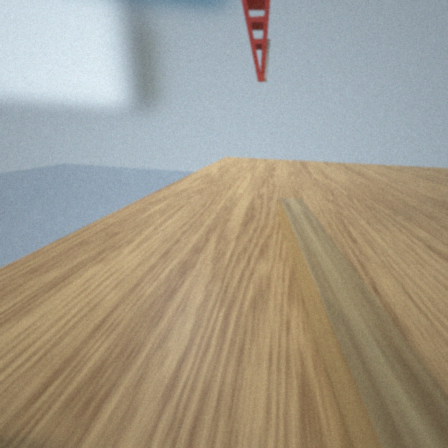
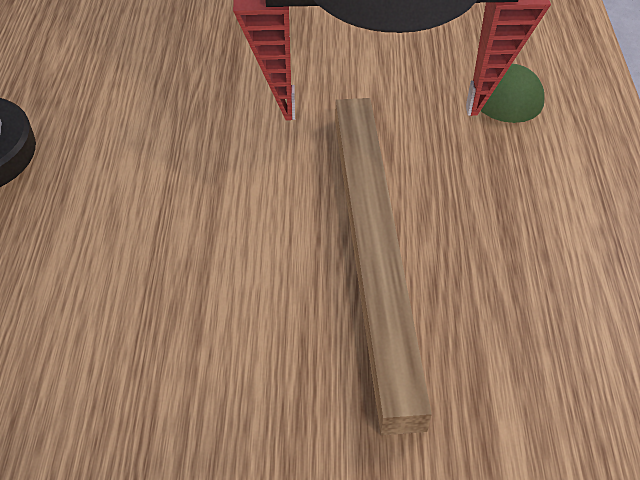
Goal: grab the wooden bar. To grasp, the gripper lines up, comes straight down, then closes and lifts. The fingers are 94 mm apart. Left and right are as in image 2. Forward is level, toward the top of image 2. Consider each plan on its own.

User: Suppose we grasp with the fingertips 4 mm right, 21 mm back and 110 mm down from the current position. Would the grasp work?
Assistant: Yes

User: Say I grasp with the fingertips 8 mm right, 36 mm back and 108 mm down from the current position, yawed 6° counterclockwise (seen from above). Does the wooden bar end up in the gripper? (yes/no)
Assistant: yes

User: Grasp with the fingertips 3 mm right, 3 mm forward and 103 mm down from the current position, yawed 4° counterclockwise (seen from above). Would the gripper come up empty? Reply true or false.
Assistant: false

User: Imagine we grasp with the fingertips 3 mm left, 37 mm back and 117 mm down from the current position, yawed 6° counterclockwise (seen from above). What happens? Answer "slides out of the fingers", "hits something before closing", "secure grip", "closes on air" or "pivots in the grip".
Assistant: secure grip

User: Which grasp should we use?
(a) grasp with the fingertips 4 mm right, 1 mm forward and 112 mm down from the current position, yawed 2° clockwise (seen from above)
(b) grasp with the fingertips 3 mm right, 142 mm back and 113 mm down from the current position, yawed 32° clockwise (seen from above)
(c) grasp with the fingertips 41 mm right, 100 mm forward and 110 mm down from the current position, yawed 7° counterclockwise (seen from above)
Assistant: (a)

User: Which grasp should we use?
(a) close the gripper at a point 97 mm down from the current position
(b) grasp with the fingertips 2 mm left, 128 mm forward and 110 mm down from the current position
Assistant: (b)

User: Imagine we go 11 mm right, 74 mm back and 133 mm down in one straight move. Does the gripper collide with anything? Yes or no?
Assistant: Yes
